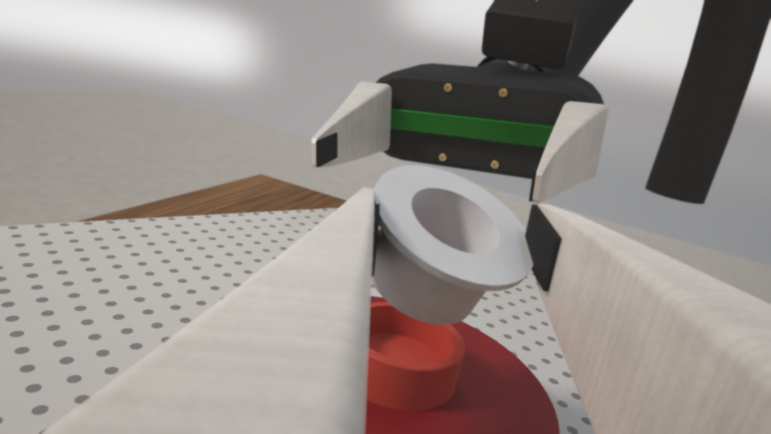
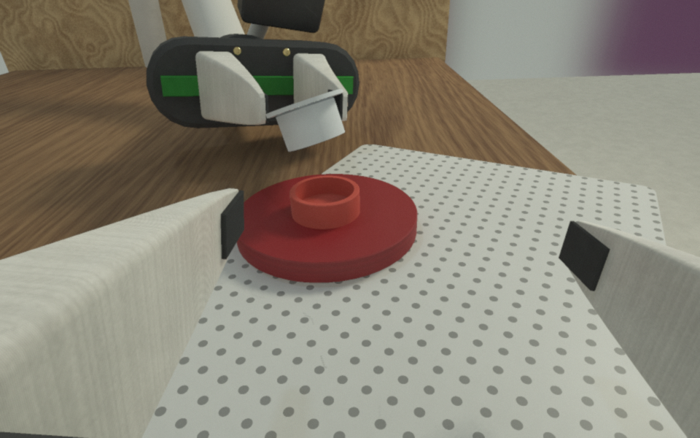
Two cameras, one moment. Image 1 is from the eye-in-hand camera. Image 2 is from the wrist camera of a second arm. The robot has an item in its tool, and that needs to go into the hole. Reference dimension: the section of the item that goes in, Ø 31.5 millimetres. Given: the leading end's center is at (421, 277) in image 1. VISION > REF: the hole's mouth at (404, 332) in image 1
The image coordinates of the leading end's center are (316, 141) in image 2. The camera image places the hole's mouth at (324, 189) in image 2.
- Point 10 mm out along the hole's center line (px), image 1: (411, 302)
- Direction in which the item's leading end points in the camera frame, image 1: [-0.36, 0.74, 0.57]
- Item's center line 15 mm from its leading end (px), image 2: (306, 113)
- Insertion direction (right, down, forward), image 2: [0.03, 0.87, 0.50]
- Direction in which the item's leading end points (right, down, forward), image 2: [0.31, 0.91, 0.27]
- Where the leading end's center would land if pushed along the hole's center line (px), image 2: (319, 181)
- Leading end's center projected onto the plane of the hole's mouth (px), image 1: (403, 351)
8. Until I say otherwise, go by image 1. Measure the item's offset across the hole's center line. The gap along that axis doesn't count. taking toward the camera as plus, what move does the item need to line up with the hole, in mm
-11 mm
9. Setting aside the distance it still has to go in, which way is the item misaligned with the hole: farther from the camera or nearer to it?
Nearer
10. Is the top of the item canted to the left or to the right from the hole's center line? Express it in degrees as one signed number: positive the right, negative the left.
13
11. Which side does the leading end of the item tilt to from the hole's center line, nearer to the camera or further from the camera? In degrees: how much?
17° further
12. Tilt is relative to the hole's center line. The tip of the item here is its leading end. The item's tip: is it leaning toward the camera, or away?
away
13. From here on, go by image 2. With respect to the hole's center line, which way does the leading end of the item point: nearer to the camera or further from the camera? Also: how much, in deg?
15° nearer
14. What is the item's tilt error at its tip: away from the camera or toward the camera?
The tip is off by 15° toward the camera.
